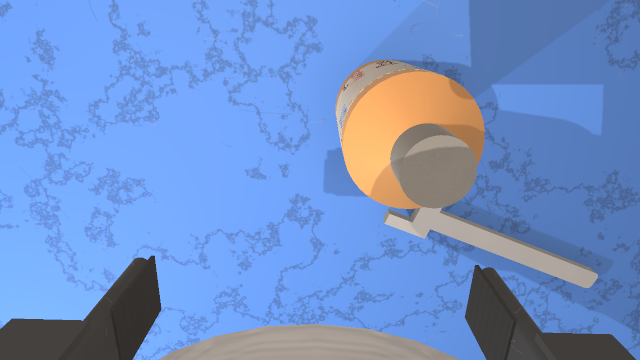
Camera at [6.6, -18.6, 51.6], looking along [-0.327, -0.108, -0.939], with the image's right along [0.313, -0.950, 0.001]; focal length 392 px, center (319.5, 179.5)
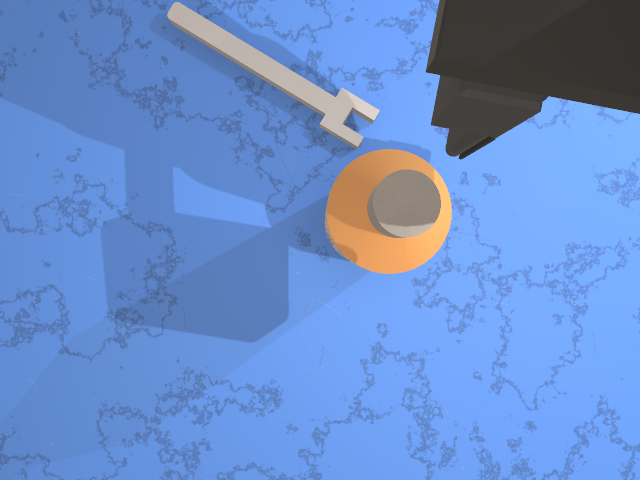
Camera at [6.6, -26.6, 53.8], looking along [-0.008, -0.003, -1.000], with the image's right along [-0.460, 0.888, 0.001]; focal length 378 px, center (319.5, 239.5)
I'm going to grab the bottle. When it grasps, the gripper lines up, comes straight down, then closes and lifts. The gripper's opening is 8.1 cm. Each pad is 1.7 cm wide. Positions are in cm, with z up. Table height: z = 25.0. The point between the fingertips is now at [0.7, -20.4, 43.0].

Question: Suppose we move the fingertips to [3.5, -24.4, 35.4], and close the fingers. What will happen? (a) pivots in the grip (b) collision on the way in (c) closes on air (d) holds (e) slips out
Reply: d

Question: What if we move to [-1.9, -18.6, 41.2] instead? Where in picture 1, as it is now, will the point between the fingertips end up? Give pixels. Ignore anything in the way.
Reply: [235, 302]

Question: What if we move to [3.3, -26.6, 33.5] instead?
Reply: [454, 159]

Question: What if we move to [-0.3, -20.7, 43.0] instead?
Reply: [316, 319]

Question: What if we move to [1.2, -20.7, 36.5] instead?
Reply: [327, 184]
